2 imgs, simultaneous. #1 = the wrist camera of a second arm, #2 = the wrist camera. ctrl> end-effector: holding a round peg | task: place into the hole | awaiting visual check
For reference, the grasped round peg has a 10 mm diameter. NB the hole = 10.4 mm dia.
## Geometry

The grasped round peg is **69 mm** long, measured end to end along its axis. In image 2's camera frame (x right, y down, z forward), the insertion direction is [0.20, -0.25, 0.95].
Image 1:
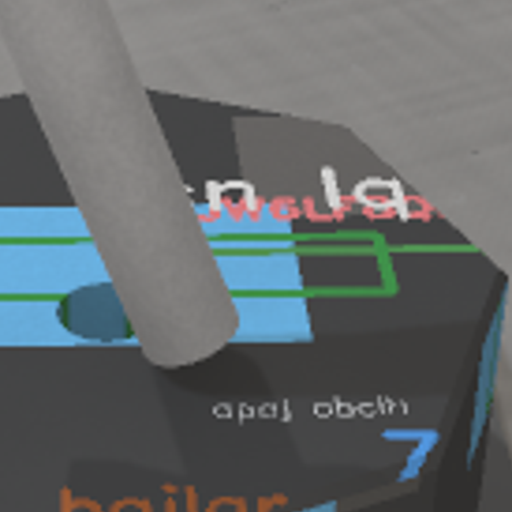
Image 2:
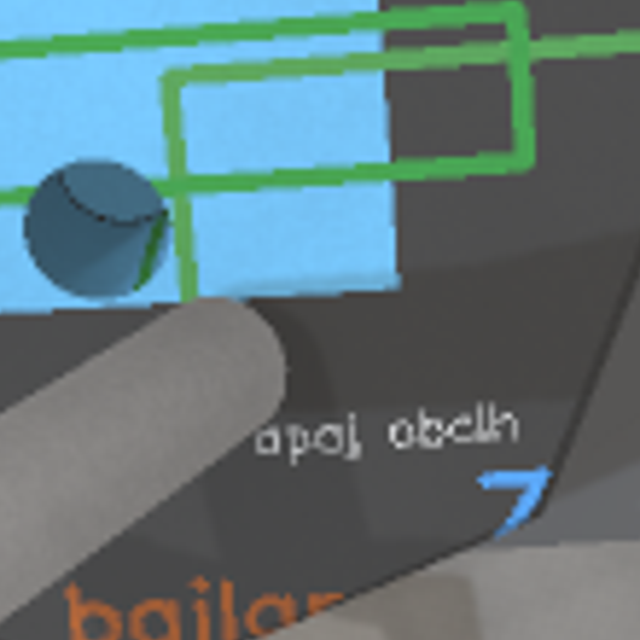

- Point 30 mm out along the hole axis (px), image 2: [37, 394]

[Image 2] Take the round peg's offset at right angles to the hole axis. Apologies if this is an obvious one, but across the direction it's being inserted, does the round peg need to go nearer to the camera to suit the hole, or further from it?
nearer

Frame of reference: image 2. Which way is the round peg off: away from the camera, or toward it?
away
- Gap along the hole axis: 3.7 mm
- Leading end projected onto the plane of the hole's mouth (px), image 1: [190, 364]
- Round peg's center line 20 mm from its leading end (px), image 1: [117, 164]
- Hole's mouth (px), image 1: [106, 311]
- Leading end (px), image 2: [219, 365]
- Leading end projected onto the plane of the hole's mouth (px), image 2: [223, 346]

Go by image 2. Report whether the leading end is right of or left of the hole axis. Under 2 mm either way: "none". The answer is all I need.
Right

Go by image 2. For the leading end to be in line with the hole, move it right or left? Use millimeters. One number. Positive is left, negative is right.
10.6
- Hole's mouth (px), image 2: [97, 230]
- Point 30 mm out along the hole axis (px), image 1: [106, 51]
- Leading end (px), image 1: [191, 334]

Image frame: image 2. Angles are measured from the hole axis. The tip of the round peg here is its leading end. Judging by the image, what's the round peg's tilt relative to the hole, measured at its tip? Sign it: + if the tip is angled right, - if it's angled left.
22°

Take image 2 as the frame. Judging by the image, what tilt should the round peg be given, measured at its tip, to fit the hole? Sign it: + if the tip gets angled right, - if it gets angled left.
-22°
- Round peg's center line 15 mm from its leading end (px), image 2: [119, 434]

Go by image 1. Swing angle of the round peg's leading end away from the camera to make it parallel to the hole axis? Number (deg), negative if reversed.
4

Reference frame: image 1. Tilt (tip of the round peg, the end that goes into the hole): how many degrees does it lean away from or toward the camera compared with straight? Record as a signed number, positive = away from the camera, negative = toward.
-4°
